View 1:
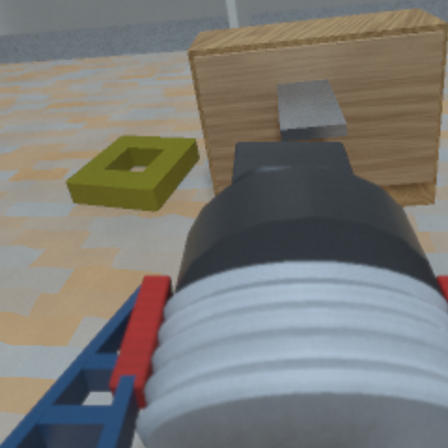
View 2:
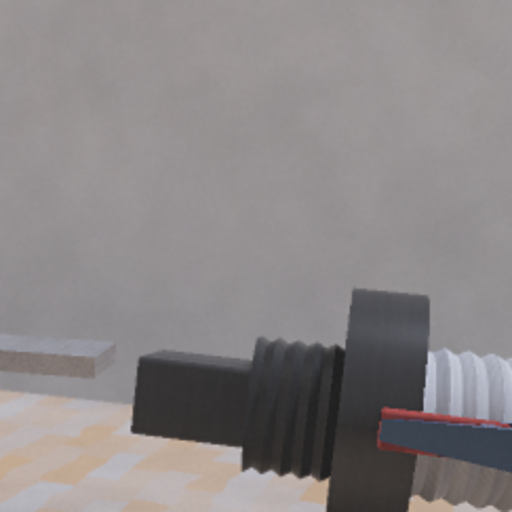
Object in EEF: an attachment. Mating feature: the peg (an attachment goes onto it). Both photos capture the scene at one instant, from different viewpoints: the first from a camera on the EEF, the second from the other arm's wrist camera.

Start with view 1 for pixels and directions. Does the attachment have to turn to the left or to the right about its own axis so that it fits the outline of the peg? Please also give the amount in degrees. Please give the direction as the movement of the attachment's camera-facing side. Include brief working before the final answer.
Across its leading end, its midline runs from [236, 163] to [341, 163]
Matched to the peg, that would run from [236, 168] to [341, 158]
So it's rolled about 6° to the right
Answer: left, 6°
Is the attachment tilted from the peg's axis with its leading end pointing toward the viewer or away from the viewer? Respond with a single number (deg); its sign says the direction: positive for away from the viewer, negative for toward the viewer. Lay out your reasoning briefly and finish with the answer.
Leading end at [288, 163]
50 mm back along its center line: [304, 306]
If it were straight, that would be at [302, 298]
The difference has a component of 7.6 px away from the viewer
At about 3.73 px/mm, that's 7.6 / 3.73 = 2.0 mm
Its rear end leans asin(2.0 / 50) = 2° that way, so its leading end points toward the viewer
Answer: -2
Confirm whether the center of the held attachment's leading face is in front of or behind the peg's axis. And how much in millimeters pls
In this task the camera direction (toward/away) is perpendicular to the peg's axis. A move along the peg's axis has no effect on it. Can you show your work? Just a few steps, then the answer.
View 1: leading end at [288, 163], peg at [313, 132]
View 2: leading end at [147, 389], peg at [105, 359]
Let g be the gap along the axis, d the offset away from view 1's camera, and s the offset to the right in view 1
s ≈ -9.2 mm
In view 1 it looks 7.3 mm out along the axis: 0.47 g + 0.88 d + 0.07 s = 7.3
In view 2 it looks 9.1 mm out along the axis: 0.98 g + 0.05 d + 0.19 s = 9.1
Solving: g = 10.9 mm, d = 3.2 mm
Answer: behind, 3.2 mm
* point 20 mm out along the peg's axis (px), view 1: [321, 165]
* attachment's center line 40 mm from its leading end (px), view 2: [344, 413]
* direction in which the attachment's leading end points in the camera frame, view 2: [-0.97, -0.12, 0.22]
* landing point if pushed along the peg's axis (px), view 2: [95, 385]
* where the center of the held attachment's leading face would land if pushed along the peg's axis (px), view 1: [287, 146]
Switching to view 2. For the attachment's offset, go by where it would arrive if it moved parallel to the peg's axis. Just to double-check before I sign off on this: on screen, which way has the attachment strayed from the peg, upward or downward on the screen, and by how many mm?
Downward, 5.5 mm
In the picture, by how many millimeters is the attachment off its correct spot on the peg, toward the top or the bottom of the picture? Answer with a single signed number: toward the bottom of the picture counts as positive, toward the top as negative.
+5.5 mm
